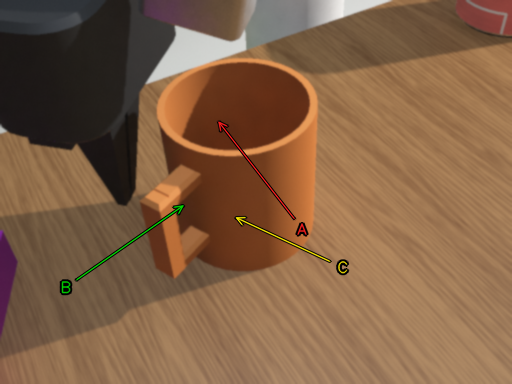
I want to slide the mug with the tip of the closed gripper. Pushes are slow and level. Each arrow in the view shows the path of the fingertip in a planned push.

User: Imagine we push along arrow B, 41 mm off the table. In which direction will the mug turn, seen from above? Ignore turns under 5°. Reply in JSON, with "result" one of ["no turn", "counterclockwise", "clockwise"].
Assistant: {"result": "no turn"}
